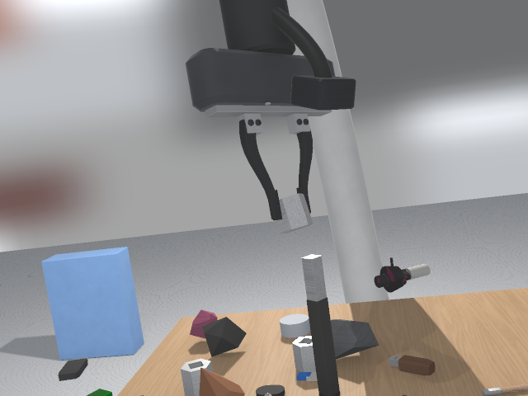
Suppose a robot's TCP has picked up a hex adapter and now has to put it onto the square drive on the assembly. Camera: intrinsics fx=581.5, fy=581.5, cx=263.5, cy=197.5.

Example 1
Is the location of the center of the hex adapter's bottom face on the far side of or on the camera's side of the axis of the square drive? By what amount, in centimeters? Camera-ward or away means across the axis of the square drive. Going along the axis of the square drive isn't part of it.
Can't tell exactly from this view: somewhere between 0.90 cm to the camera's side and 0.70 cm to the far side. I'd look again from closer, or from another side.

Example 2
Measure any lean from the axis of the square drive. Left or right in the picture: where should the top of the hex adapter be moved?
Right

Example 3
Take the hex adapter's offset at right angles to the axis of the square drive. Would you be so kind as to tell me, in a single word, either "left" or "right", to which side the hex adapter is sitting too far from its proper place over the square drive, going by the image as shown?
left

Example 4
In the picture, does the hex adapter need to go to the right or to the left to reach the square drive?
It needs to go to the right.

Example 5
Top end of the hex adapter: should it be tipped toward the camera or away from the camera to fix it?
toward

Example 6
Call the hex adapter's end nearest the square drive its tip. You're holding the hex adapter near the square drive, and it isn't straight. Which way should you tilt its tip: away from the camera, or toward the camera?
away

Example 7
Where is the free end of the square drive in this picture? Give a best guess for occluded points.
[311, 256]

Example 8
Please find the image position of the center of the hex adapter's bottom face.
[297, 228]

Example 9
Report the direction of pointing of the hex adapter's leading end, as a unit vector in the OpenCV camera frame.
[0.30, 0.95, -0.12]

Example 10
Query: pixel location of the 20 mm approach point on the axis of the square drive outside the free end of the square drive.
[308, 234]

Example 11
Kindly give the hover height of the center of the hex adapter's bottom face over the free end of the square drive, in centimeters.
2.50

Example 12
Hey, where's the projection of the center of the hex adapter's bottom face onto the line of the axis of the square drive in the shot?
[307, 228]

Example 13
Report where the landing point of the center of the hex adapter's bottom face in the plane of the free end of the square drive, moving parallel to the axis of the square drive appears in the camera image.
[301, 257]
